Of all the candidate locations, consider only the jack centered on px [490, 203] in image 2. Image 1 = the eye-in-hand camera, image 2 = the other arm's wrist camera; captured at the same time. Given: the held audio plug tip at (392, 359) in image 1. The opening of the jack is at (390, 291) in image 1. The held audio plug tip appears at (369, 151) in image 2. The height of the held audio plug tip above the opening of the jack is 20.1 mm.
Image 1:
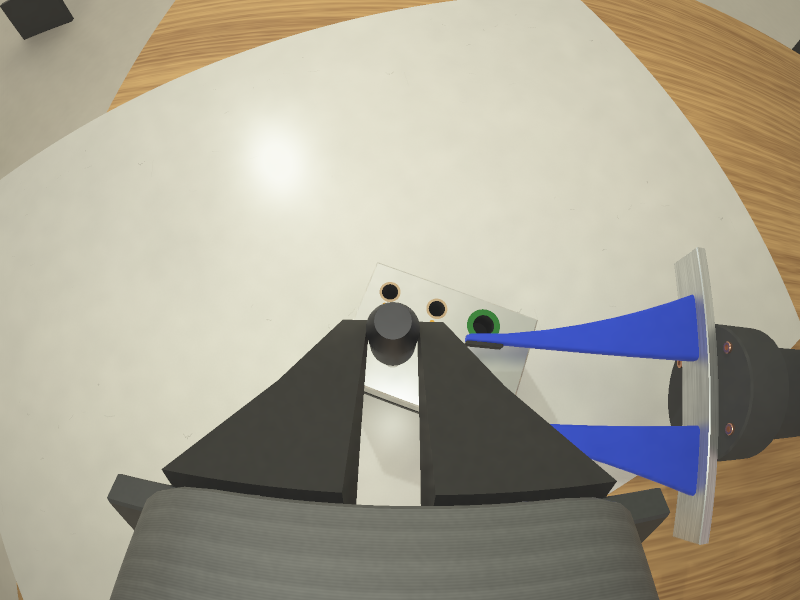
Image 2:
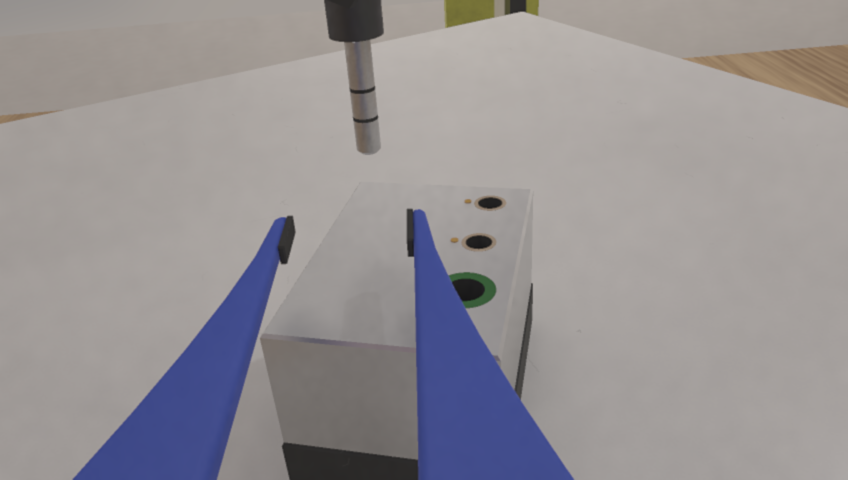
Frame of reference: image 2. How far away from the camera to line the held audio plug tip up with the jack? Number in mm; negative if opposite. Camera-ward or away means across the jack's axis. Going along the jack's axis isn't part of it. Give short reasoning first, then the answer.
Image 2: bottom at (369, 151), jack at (490, 203)
Image 1: bottom at (392, 359), jack at (390, 291)
Let g be the gap along the axis, d the offset away from image 2's camera, and s the offset to the right in image 2
s ≈ -31.4 mm
In image 2 it looks 13.9 mm out along the axis: 0.88 g + 0.47 d + 0.04 s = 13.9
In image 1 it looks 0.6 mm across the axis (right is positive): -0.99 d + 0.14 s = 0.6
Solving: g = 19.9 mm, d = -5.0 mm
Answer: +5.0

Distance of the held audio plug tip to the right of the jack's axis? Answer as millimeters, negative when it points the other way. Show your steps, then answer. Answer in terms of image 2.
Bottom at (369, 151), jack at (490, 203)
Gap along the axis ≈ 20.1 mm
Pushed straight in, it lands at (376, 219)
Its miss has a component of 114.2 px to the left
Scale that way ≈ 3.64 px/mm
Offset = 114.2 / 3.64 = 31.4 mm
Answer: -31.4
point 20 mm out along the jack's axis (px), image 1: (389, 275)
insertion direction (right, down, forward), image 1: [-0.02, 0.31, 0.95]
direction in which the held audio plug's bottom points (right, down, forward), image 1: [-0.02, 0.31, 0.95]
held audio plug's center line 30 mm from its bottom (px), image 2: (356, 34)
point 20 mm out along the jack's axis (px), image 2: (489, 136)
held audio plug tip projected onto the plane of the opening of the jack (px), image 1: (392, 366)
